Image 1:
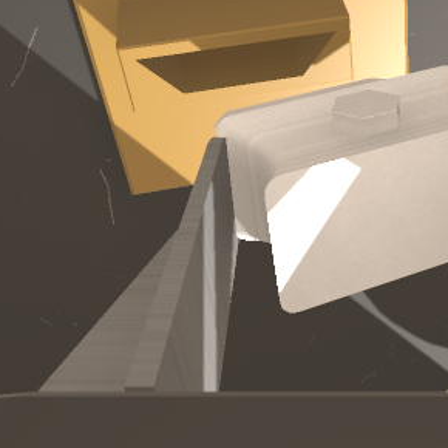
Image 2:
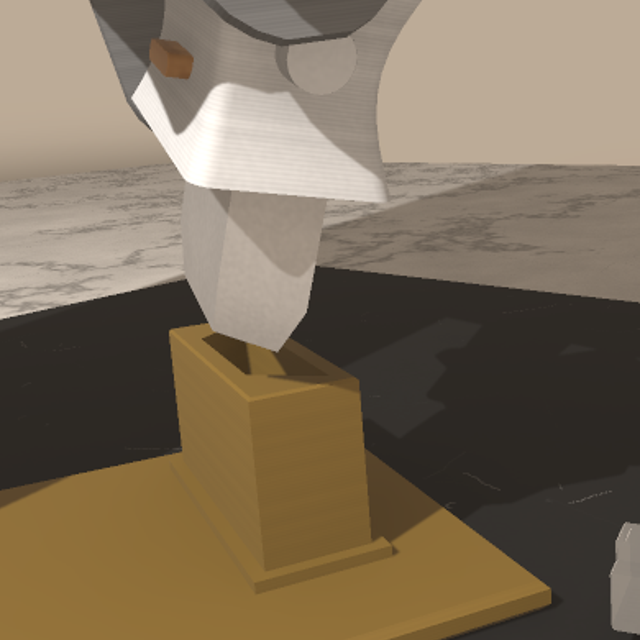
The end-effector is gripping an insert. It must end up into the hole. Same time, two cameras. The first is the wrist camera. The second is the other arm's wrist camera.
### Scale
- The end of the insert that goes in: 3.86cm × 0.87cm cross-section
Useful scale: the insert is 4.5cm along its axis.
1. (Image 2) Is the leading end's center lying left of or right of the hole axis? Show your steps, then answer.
Leading end at (222, 302), hole at (251, 350)
Gap along the axis ≈ 9.8 mm
Pushed straight in, it lands at (230, 373)
Its miss has a component of 23.9 px left
Scale that way ≈ 7.26 px/mm
Offset = 23.9 / 7.26 = 3.3 mm
=> left
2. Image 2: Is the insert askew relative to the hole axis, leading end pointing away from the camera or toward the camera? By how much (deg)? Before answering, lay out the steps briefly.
If it were straight, the insert would be seen about 79° from end-on
It's seen about 68° from end-on
Its rear end leans 79 - 68 = 11° toward the camera, so its leading end points away from the camera
=> away, 11°
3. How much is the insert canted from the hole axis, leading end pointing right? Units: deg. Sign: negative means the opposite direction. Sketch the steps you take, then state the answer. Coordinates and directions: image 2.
Leading end at (222, 302)
30 mm back along its center line: (257, 76)
If it were straight, that would be at (199, 70)
The difference has a component of 56.8 px right
At about 8.12 px/mm, that's 56.8 / 8.12 = 7.0 mm
Its rear end leans asin(7.0 / 30) = 13° that way, so its leading end points left
=> -13
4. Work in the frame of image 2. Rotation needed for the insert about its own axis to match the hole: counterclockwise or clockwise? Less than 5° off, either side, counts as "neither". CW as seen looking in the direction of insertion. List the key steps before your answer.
Across its leading end, its midline runs from (197, 301) to (247, 303)
Matched to the hole, that would run from (197, 301) to (247, 302)
So it's rolled about 2° clockwise
=> neither
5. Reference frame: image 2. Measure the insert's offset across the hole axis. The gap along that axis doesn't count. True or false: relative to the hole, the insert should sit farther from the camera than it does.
True
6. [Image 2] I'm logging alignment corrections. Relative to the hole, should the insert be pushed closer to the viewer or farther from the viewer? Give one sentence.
It should be pushed farther from the viewer.
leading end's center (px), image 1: (302, 110)
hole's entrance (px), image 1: (240, 65)
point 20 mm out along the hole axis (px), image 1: (251, 121)
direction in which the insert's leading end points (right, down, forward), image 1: [-0.44, -0.42, 0.80]
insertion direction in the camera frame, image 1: [-0.22, -0.62, 0.75]
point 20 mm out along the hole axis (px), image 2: (238, 213)
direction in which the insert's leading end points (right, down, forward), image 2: [-0.19, 0.93, 0.31]
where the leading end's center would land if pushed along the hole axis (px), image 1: (295, 84)
